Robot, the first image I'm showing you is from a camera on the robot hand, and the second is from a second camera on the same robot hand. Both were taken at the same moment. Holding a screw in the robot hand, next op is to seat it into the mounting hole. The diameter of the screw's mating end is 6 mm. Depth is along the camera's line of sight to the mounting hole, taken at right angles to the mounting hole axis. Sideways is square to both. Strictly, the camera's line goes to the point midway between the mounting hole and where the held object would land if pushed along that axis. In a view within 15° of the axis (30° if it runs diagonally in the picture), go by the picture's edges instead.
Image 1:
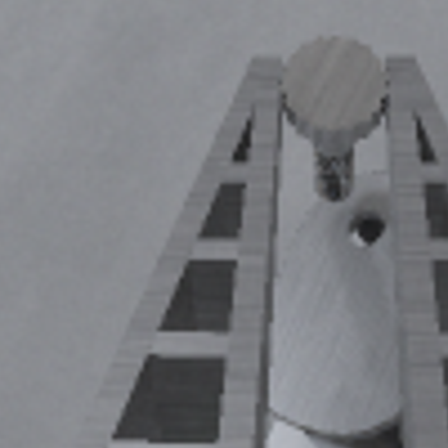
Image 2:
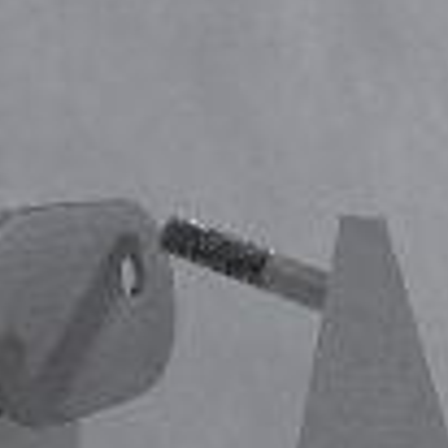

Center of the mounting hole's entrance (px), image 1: (365, 228)
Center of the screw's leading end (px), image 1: (334, 186)
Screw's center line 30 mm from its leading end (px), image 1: (334, 102)
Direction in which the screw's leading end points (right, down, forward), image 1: [0.00, 0.50, 0.87]
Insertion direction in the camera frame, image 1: [0.34, 0.58, 0.74]
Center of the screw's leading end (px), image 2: (170, 233)
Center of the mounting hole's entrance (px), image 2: (133, 274)
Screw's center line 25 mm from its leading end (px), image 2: (313, 288)
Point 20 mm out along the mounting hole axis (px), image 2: (248, 269)
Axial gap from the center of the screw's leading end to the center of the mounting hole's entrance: 4.6 mm
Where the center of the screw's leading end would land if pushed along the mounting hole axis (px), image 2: (145, 234)
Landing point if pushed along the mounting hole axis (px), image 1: (343, 200)

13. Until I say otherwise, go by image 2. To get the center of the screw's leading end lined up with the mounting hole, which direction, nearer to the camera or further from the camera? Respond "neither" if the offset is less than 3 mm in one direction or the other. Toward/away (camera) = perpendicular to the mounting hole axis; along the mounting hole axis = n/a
Nearer

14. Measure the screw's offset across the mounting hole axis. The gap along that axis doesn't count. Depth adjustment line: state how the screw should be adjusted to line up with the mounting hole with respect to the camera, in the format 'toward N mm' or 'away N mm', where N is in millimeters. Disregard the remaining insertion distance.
toward 3.7 mm

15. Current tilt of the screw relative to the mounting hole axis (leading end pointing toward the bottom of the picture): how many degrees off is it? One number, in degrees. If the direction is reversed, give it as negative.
-21

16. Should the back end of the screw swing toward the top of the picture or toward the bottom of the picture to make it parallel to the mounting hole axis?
Up

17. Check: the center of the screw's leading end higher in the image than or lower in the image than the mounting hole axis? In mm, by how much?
Higher, 6.0 mm

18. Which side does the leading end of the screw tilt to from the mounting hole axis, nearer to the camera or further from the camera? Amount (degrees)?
Nearer, 2°

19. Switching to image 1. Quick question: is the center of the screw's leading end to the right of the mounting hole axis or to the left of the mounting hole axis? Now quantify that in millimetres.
Left, 0.2 mm
